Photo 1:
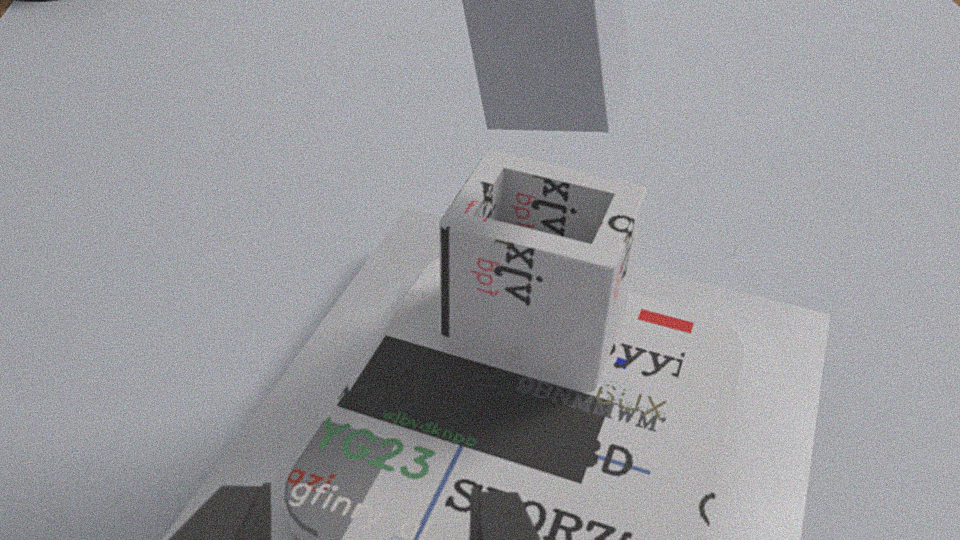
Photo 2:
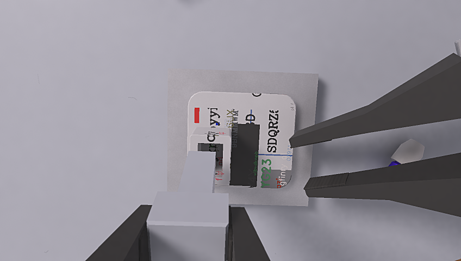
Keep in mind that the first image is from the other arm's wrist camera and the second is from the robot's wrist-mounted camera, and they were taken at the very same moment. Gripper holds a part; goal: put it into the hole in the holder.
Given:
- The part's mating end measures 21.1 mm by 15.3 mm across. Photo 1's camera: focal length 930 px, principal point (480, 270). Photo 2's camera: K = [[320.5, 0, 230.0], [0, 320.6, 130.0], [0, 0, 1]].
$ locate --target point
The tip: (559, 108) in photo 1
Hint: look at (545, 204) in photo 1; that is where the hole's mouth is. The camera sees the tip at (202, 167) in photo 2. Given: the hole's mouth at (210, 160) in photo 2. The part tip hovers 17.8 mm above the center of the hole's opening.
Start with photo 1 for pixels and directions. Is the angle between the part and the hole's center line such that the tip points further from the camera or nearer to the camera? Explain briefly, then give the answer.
If it were straight, the part would be seen about 59° from end-on
It's seen about 63° from end-on
Its tail end leans 63 - 59 = 4° further from the camera, so its tip points nearer to the camera
So: Nearer

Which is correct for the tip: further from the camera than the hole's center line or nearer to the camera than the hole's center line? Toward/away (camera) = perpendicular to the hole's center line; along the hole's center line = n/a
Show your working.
Photo 1: tip at (559, 108), hole at (545, 204)
Photo 2: tip at (202, 167), hole at (210, 160)
Let g be the gap along the axis, d the offset away from photo 1's camera, and s the offset to the right in photo 1
s ≈ 1.0 mm
In photo 1 it looks 16.4 mm out along the axis: 0.8 g + 0.6 d = 16.4
In photo 2 it looks -3.6 mm across the axis (right is positive): -0.91 d - 0.41 s = -3.6
Solving: g = 17.9 mm, d = 3.5 mm
So: Further

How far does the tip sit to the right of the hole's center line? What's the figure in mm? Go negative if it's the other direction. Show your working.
Tip at (559, 108), hole at (545, 204)
Gap along the axis ≈ 17.8 mm
Pushed straight in, it lands at (552, 193)
Its miss has a component of 5.4 px to the right
Scale that way ≈ 5.52 px/mm
Offset = 5.4 / 5.52 = 1.0 mm
So: 1.0

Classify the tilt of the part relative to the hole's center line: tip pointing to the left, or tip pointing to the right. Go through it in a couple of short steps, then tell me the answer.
Tip at (559, 108)
10 mm back along its center line: (552, 53)
If it were straight, that would be at (564, 55)
The difference has a component of 12.7 px to the left
At about 6.12 px/mm, that's 12.7 / 6.12 = 2.1 mm
Its tail end leans asin(2.1 / 10) = 12° that way, so its tip points to the right
So: Right

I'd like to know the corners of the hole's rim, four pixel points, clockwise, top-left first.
(503, 167), (615, 193), (592, 244), (473, 214)

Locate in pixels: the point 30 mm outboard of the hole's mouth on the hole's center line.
(558, 52)

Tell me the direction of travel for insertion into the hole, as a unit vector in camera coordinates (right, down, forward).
[-0.02, 0.76, 0.65]

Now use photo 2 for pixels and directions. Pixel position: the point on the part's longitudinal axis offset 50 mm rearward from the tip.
(193, 223)

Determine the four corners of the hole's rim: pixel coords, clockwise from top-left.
(197, 142), (223, 143), (222, 177), (197, 176)

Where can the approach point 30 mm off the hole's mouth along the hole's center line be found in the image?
(207, 174)

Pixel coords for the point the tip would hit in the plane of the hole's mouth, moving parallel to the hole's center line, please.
(204, 159)
